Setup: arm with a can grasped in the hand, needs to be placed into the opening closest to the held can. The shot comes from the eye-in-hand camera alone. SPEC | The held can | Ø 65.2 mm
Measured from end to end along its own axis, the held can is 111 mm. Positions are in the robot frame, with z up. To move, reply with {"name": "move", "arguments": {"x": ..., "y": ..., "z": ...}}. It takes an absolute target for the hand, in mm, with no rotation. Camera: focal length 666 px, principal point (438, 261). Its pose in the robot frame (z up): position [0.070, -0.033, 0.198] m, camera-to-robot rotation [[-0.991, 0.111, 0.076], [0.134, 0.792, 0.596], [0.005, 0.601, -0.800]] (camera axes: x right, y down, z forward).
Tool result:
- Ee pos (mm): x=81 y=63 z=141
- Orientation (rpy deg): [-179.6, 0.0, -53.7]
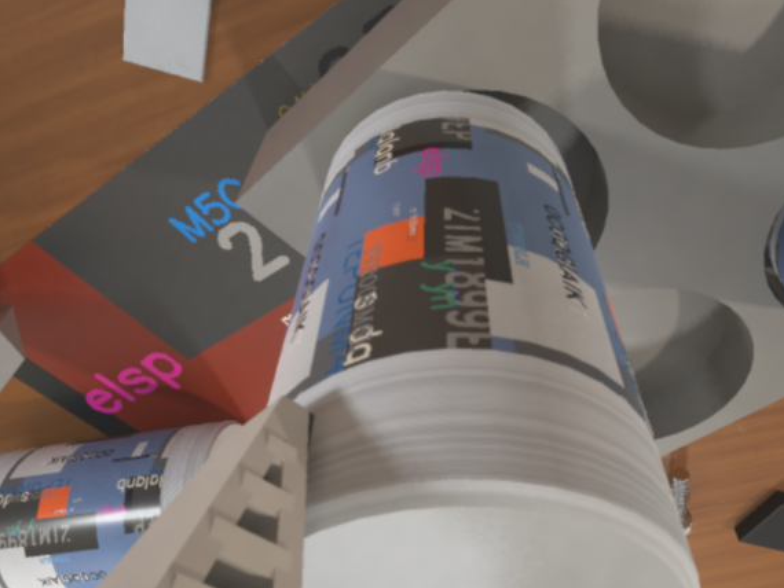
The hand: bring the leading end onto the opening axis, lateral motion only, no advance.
{"name": "move", "arguments": {"x": 74, "y": 69, "z": 141}}
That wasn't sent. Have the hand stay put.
{"name": "move", "arguments": {"x": 81, "y": 63, "z": 141}}
